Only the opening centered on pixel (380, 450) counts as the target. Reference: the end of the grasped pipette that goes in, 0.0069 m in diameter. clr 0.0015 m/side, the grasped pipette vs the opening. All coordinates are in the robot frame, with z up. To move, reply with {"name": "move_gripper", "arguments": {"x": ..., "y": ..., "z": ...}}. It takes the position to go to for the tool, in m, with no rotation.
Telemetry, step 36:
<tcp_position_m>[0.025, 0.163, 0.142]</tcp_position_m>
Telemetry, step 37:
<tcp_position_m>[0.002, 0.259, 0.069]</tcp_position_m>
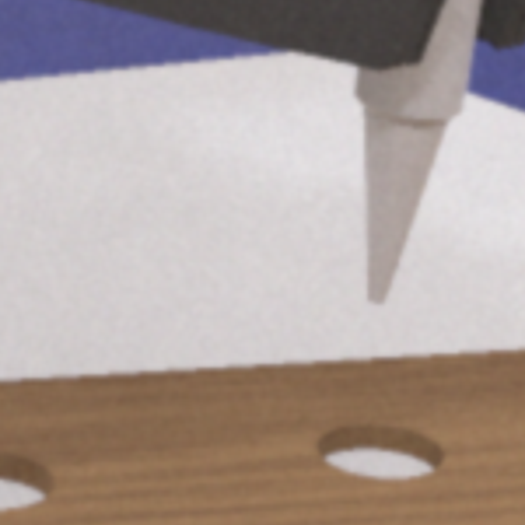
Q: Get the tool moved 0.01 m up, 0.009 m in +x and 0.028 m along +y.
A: {"name": "move_gripper", "arguments": {"x": 0.011, "y": 0.287, "z": 0.079}}
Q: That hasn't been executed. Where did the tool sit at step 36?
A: [0.025, 0.163, 0.142]
